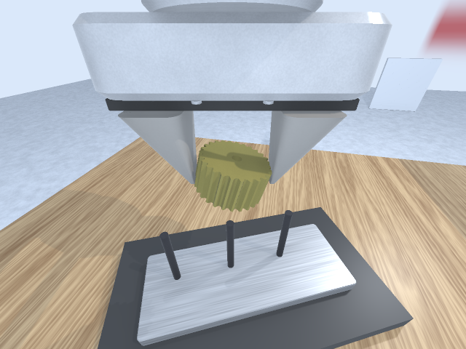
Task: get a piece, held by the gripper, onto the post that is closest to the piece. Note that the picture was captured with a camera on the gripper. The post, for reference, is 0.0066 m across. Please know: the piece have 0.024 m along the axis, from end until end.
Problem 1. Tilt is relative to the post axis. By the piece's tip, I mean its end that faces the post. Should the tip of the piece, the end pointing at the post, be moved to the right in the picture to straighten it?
Yes
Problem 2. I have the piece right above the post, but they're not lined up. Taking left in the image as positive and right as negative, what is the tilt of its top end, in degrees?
-14°
